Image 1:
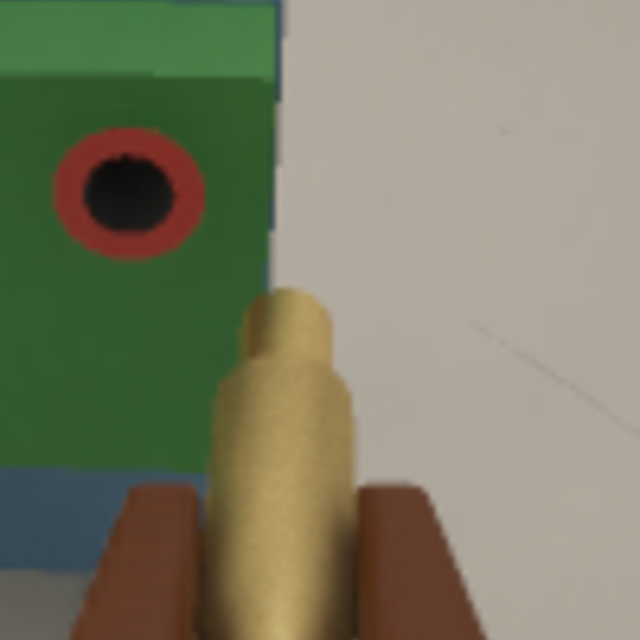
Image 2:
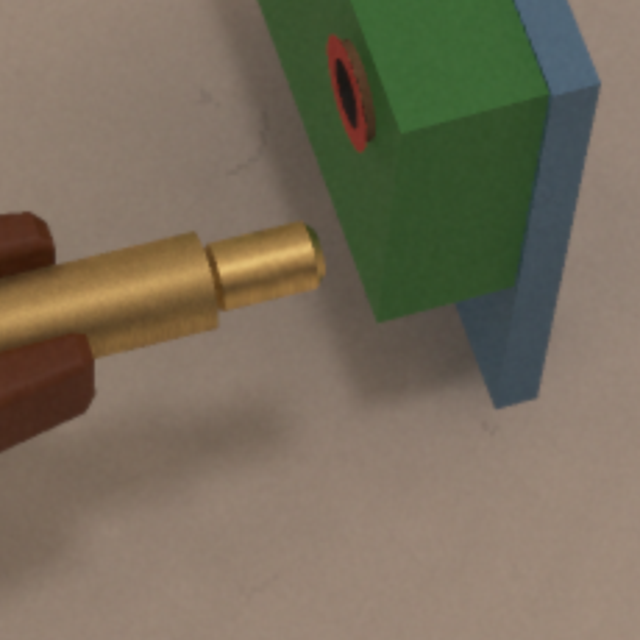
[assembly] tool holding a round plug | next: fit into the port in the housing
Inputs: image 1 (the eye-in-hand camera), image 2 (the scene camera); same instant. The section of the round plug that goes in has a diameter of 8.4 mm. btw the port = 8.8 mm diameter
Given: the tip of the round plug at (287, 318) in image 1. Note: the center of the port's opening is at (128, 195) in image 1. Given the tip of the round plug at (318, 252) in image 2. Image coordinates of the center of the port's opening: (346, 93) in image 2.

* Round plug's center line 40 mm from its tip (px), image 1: (276, 625)
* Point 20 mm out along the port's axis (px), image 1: (109, 312)
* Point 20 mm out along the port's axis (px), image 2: (185, 136)
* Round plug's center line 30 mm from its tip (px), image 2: (75, 312)
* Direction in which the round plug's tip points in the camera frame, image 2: [0.97, -0.24, 0.07]
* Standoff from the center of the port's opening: 8 mm
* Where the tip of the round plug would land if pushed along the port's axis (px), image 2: (383, 234)
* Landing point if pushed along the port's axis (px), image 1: (286, 272)
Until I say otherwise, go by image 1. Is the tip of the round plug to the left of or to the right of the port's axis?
Right
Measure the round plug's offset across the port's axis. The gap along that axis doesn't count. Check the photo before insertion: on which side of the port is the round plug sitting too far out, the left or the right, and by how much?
The right, 16 mm
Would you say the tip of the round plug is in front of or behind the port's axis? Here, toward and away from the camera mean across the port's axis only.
Behind
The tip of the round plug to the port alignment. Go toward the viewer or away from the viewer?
Toward
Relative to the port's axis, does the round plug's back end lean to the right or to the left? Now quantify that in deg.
Left, 1 deg
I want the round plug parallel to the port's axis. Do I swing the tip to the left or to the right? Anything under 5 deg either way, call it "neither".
neither
